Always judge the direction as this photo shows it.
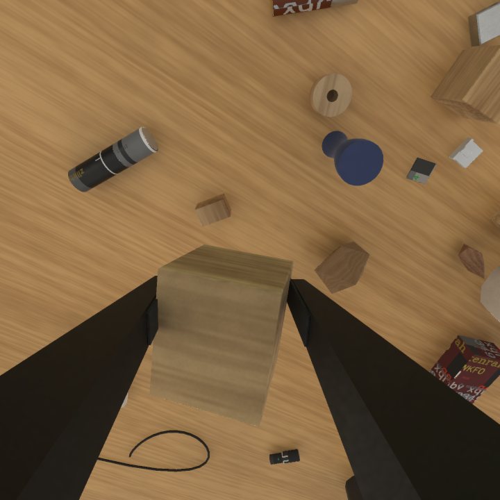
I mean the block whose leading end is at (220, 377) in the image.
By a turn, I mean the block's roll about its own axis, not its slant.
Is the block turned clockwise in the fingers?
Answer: yes
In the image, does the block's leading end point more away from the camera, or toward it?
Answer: away
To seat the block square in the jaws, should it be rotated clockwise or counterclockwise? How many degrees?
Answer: counterclockwise, 15.8°
